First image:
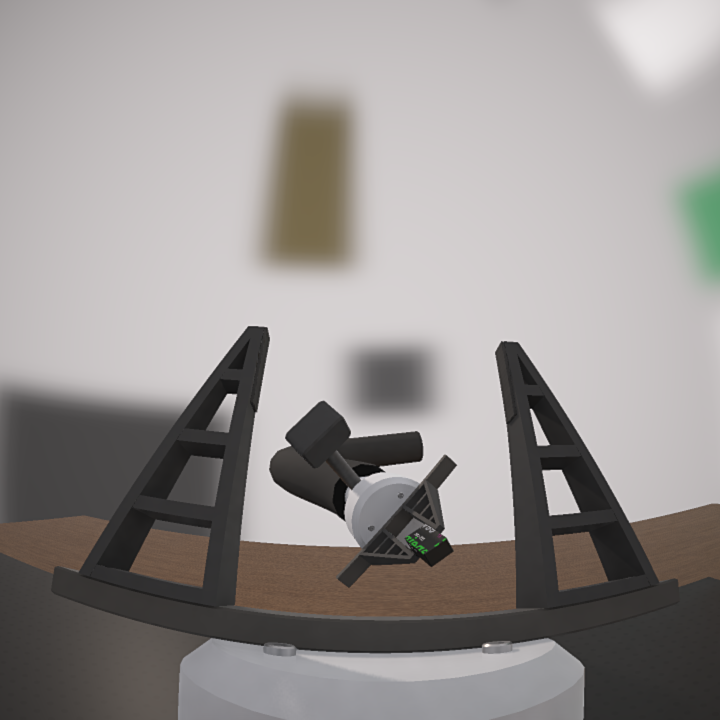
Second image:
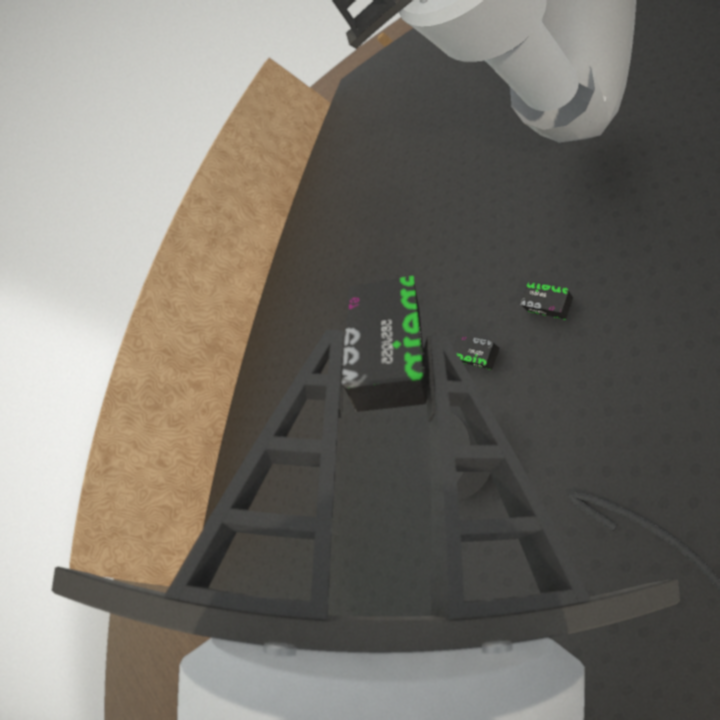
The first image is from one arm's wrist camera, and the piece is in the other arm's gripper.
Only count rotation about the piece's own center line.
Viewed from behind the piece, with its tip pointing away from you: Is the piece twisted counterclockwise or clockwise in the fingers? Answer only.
Counterclockwise
